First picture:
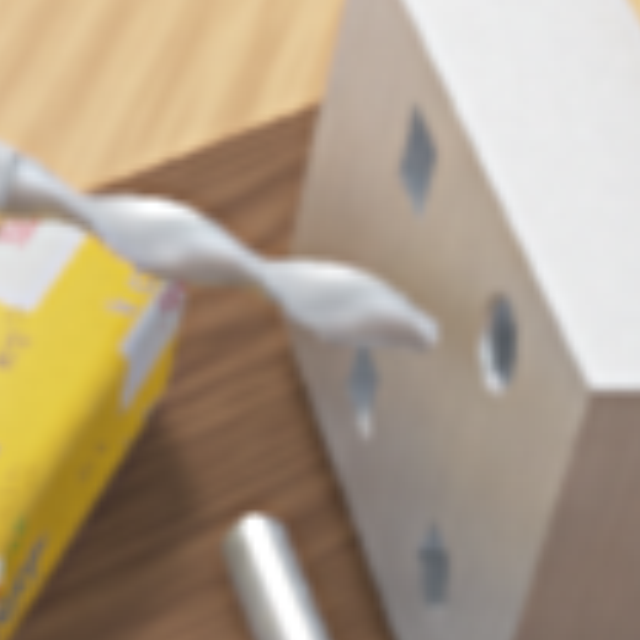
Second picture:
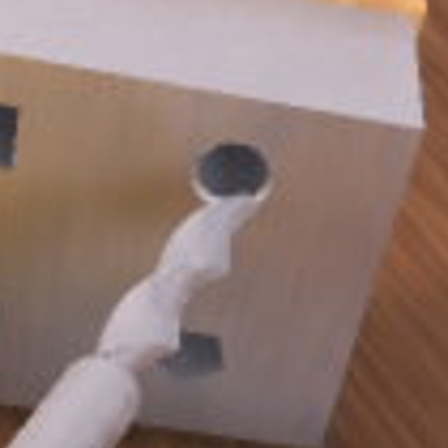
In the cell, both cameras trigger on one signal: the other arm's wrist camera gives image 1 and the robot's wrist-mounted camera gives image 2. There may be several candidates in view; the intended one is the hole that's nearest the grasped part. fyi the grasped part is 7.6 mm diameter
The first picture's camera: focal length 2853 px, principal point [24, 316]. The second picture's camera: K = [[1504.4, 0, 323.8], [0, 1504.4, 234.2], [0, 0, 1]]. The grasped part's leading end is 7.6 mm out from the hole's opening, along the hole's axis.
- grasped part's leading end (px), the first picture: [427, 337]
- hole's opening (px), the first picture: [498, 342]
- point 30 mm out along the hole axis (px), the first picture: [209, 343]
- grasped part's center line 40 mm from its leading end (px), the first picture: [54, 202]
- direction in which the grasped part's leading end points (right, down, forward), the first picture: [0.94, 0.34, 0.10]
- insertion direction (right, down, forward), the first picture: [0.98, 0.00, 0.19]
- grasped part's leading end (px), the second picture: [231, 210]
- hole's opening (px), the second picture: [232, 176]
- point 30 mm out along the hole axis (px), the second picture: [222, 342]
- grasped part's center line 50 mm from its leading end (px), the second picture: [84, 416]
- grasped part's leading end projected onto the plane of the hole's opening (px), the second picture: [233, 171]
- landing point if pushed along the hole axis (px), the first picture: [500, 337]
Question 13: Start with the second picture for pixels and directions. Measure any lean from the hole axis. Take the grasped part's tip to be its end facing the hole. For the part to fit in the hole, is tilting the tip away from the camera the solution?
No
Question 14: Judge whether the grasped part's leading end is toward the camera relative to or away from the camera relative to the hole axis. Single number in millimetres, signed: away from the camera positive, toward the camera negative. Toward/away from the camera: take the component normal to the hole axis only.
-0.7
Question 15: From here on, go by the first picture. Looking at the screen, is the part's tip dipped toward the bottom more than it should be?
Yes
